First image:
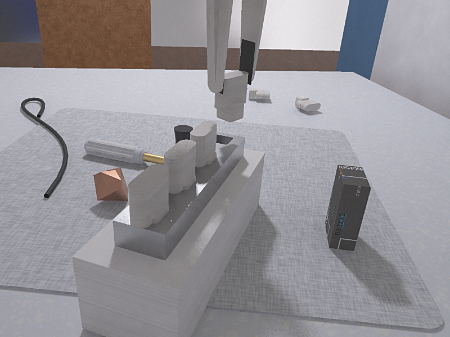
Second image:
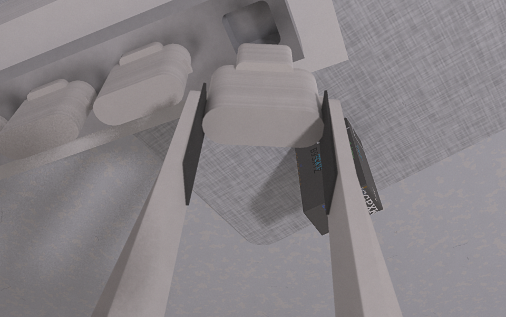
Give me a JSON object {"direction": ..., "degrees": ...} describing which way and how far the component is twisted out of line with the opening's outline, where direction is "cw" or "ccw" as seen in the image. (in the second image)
{"direction": "cw", "degrees": 23.6}
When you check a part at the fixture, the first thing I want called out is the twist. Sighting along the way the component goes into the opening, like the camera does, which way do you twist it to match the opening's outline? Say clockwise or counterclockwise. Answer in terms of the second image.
counterclockwise
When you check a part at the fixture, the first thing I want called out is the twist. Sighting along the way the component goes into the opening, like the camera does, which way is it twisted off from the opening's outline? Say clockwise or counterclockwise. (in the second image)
clockwise
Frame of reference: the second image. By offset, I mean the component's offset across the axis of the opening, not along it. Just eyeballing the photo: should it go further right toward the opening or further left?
It should go further left.
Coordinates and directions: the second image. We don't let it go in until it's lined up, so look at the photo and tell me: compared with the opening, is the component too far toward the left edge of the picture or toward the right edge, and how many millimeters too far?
Toward the right edge, 4 mm
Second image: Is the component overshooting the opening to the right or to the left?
right
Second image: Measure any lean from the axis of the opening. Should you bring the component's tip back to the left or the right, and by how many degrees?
The left, 1.5°
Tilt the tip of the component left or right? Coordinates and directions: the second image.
Left
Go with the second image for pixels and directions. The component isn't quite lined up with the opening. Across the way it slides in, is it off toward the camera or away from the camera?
away
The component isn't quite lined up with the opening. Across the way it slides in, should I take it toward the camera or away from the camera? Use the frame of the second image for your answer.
toward
